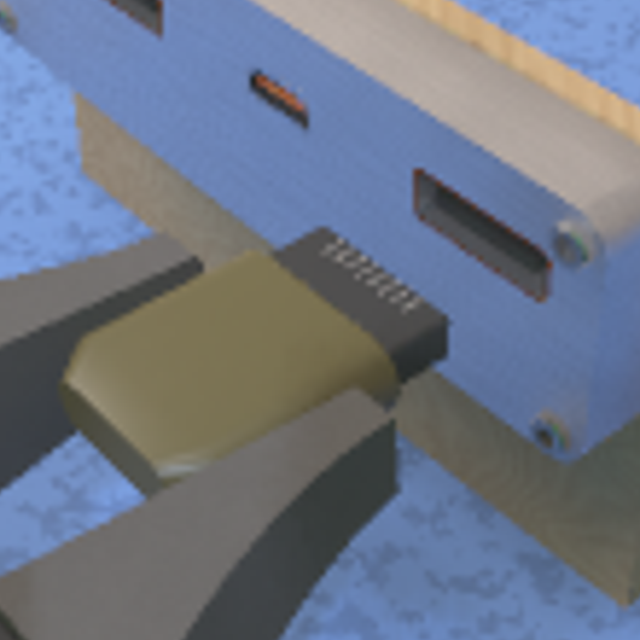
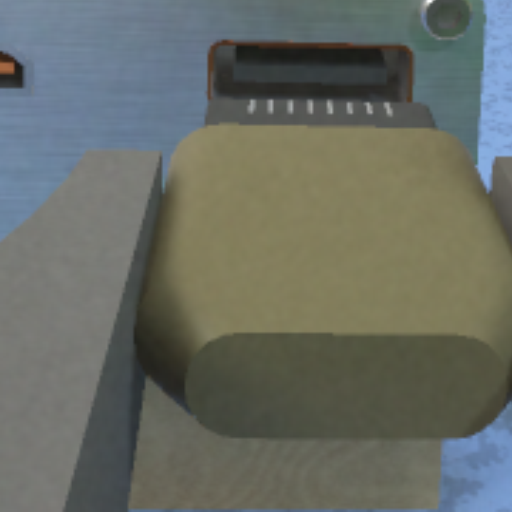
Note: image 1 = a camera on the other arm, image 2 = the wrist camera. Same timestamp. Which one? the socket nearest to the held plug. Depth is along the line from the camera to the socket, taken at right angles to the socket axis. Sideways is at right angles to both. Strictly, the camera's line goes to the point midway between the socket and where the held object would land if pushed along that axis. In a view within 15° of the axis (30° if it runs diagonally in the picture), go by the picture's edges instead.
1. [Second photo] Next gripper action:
It's lined up and straight, so guide it straight in.
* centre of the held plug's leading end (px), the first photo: (384, 289)
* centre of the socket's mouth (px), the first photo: (479, 234)
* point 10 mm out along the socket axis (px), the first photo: (426, 264)
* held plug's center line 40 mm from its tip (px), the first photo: (139, 429)
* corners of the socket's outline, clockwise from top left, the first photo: (416, 169), (548, 257), (544, 302), (415, 213)
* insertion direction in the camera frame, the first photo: [0.74, -0.38, 0.56]
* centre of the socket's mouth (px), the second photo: (310, 76)
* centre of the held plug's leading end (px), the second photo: (317, 132)
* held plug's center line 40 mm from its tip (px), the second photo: (343, 349)
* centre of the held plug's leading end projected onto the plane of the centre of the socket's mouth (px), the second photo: (311, 76)
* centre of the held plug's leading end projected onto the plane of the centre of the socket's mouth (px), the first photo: (479, 234)
